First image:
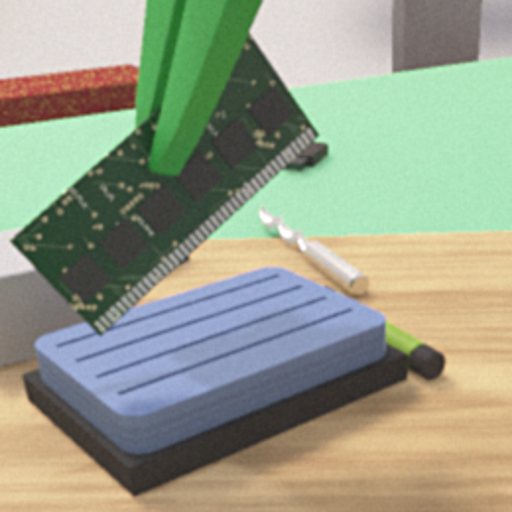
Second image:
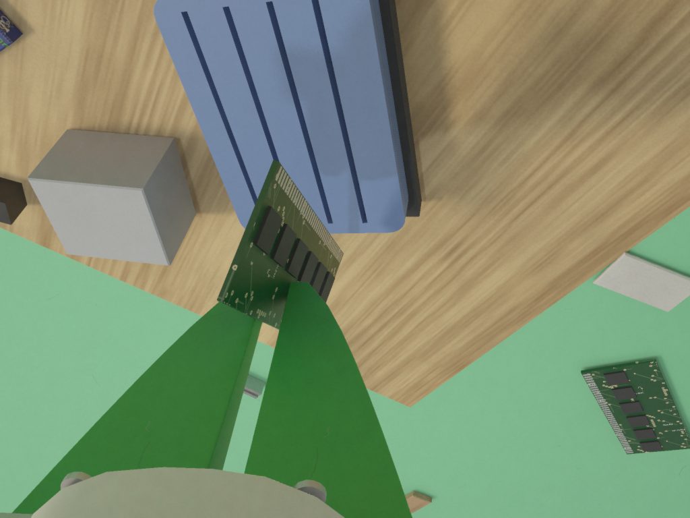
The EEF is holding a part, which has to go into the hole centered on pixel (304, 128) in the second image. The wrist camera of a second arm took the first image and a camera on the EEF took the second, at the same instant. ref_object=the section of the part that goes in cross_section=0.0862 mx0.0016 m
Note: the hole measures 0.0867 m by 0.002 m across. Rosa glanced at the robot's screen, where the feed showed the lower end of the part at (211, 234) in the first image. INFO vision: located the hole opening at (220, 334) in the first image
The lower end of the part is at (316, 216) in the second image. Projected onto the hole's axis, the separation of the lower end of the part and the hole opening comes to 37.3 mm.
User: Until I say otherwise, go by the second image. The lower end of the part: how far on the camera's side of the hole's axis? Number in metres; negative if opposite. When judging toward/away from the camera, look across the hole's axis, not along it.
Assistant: -0.0002

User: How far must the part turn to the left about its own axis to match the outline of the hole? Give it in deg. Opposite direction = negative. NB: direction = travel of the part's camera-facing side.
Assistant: +9

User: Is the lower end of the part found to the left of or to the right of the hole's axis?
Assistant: Right

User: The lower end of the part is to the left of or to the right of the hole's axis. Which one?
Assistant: Right

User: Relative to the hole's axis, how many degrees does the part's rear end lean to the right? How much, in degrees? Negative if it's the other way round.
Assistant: -2

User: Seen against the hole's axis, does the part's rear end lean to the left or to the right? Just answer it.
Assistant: Left

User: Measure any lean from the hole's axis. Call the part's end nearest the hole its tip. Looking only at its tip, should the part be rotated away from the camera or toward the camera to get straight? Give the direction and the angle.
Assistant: Away from the camera, 33°

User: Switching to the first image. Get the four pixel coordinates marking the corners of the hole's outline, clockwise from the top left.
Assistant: (99, 374), (320, 297), (324, 299), (102, 376)

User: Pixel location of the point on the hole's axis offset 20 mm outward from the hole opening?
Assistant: (214, 274)

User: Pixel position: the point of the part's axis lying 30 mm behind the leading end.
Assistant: (142, 147)

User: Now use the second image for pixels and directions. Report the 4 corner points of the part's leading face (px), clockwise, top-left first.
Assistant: (275, 162), (282, 164), (342, 251), (338, 250)

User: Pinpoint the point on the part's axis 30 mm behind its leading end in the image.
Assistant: (280, 311)

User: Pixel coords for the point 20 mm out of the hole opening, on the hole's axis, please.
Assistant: (290, 165)

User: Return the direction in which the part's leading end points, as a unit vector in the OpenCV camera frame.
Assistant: [0.34, -0.92, 0.17]

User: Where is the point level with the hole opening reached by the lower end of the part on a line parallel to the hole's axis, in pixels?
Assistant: (339, 142)

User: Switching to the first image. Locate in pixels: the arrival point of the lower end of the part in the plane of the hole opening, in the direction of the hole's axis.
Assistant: (223, 351)

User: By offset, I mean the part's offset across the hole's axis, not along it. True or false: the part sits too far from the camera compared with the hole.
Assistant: False
